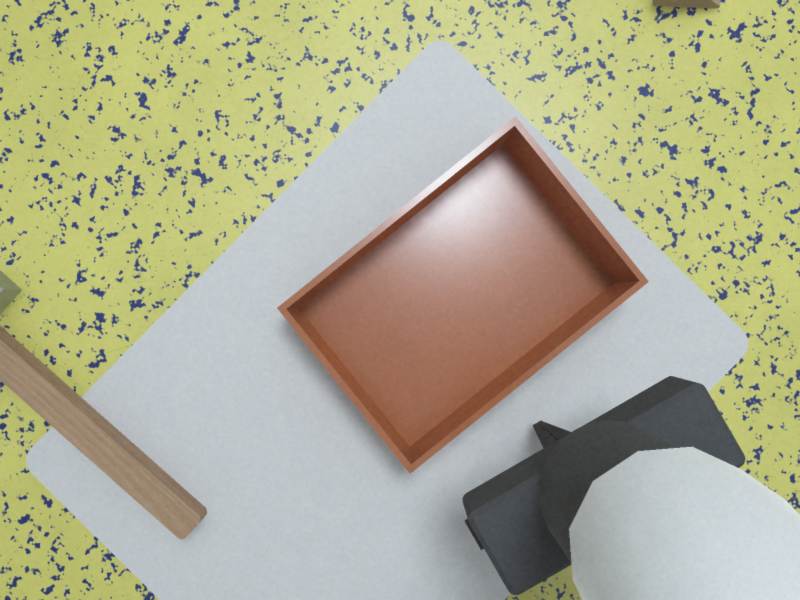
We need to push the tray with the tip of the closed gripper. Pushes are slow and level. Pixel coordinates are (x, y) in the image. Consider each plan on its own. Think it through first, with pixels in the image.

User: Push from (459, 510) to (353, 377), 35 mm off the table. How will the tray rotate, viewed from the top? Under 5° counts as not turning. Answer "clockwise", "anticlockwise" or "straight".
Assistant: Center of mass: (457, 295)
Looking along the push, its line passes 84 mm left of the center of mass.
Pushing on the left turns it clockwise.
Answer: clockwise

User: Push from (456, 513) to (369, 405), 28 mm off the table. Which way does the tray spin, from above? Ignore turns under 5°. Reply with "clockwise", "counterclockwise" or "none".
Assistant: Center of mass: (457, 295)
Looking along the push, its line passes 88 mm left of the center of mass.
Pushing on the left turns it clockwise.
Answer: clockwise

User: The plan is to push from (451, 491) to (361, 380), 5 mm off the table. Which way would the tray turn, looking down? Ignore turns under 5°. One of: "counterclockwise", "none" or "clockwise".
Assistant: Center of mass: (457, 295)
Looking along the push, its line passes 84 mm left of the center of mass.
Pushing on the left turns it clockwise.
Answer: clockwise

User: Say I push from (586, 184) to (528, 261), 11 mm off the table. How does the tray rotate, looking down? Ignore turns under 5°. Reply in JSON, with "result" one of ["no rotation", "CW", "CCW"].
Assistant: Center of mass: (457, 295)
Looking along the push, its line passes 25 mm left of the center of mass.
Pushing on the left turns it clockwise.
Answer: {"result": "CW"}

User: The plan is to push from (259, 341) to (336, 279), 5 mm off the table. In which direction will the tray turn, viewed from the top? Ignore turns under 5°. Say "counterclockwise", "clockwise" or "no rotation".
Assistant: Center of mass: (457, 295)
Looking along the push, its line passes 58 mm left of the center of mass.
Pushing on the left turns it clockwise.
Answer: clockwise

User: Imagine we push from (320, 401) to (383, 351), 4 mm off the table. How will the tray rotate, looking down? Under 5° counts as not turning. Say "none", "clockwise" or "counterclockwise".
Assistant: Center of mass: (457, 295)
Looking along the push, its line passes 1 mm left of the center of mass.
That leaves almost no lever to turn it.
Answer: none

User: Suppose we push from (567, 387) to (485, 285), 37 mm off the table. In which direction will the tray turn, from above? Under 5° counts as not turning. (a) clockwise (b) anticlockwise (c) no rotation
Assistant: Center of mass: (457, 295)
Looking along the push, its line passes 16 mm right of the center of mass.
Pushing on the right turns it counterclockwise.
Answer: b

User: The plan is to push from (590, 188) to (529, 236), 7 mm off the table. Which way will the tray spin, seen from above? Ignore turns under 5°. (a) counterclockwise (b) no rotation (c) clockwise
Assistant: Center of mass: (457, 295)
The line of the push goes through the center of mass.
That leaves almost no lever to turn it.
Answer: b
